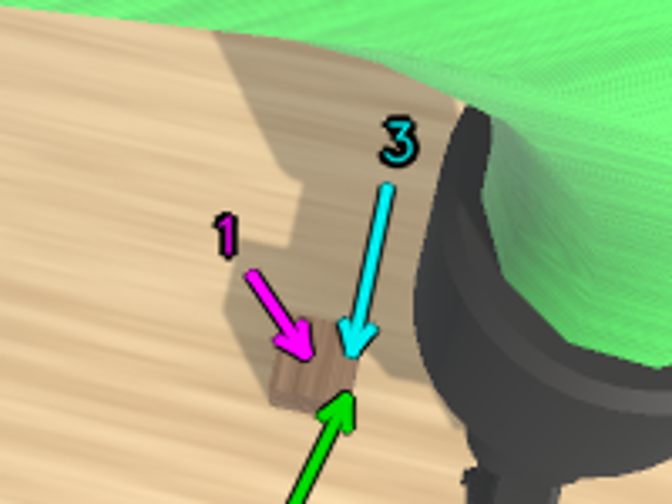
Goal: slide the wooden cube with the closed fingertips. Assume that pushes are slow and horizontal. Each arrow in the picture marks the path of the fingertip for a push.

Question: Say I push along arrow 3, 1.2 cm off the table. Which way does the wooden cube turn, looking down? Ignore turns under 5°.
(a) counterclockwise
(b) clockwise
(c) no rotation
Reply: b
